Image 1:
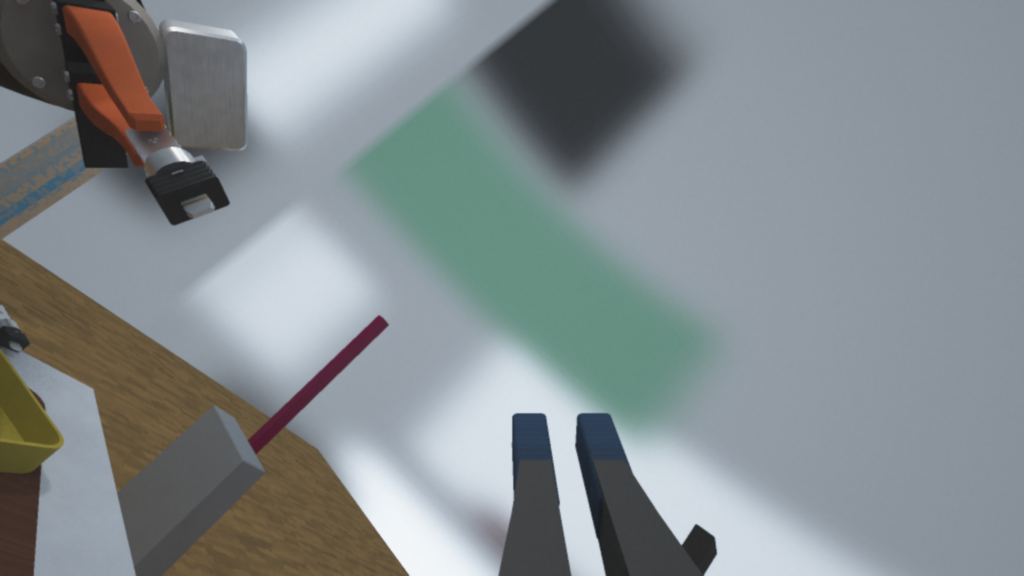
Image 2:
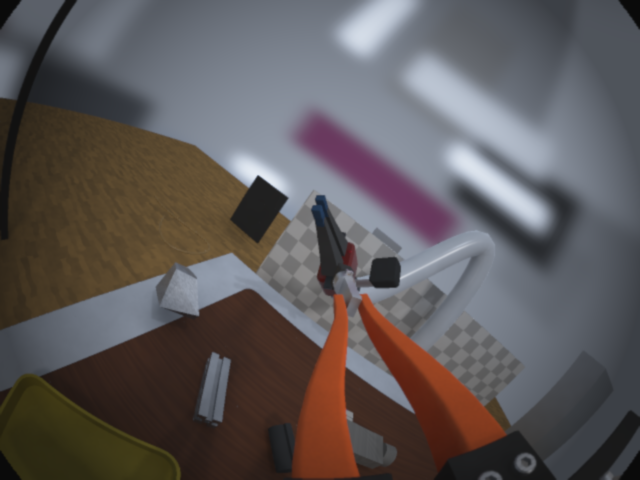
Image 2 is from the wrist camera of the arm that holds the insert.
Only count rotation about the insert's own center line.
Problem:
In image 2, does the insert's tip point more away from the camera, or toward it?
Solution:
Away
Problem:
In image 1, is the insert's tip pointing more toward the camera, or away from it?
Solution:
Toward
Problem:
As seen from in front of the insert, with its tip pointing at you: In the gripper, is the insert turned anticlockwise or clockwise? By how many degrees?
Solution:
20° anticlockwise
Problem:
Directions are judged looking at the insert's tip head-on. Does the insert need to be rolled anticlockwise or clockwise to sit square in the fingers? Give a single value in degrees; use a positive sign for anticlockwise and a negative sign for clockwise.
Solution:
-20
